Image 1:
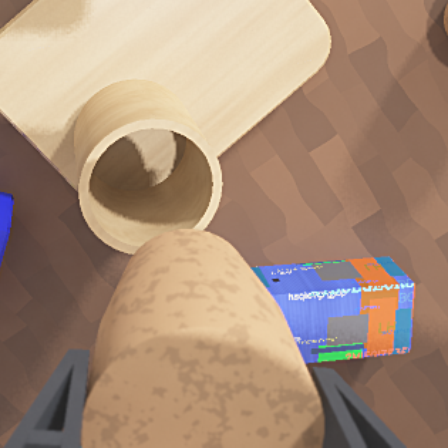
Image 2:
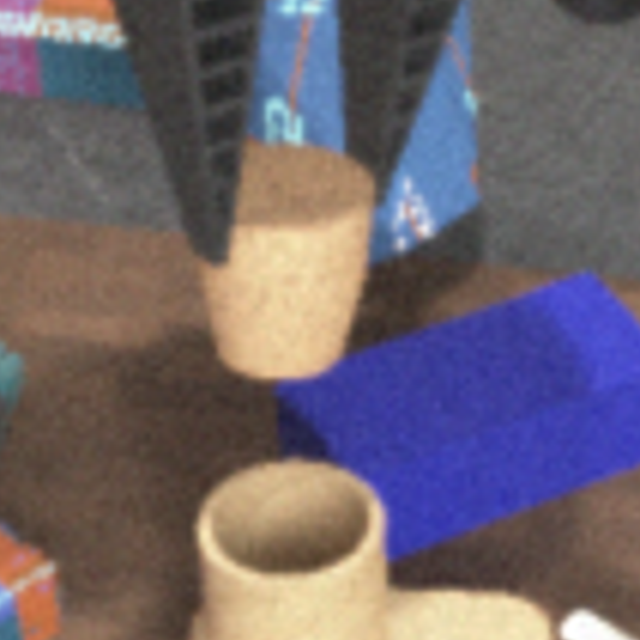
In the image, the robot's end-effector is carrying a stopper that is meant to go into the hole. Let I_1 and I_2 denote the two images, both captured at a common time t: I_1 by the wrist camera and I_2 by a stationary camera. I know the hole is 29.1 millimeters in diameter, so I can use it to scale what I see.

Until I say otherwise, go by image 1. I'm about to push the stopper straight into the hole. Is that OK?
Not yet. Swing the stopper's back end 7.5 degrees right, pivoting on its leading end. Then slide it straight in.
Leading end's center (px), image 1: (186, 287)
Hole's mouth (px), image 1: (151, 188)
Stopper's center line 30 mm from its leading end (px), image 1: (201, 426)
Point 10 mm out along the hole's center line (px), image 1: (158, 208)
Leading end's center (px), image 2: (279, 344)
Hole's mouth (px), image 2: (290, 522)
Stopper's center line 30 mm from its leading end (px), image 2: (284, 192)
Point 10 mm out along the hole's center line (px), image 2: (287, 479)
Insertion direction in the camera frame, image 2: [0.04, 0.81, 0.58]
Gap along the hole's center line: 40.4 mm
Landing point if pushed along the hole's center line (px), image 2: (290, 522)
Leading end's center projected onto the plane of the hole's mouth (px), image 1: (151, 188)
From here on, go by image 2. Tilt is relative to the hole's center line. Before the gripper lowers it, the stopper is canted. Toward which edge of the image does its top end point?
Right
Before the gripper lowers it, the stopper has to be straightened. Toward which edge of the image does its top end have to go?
Left
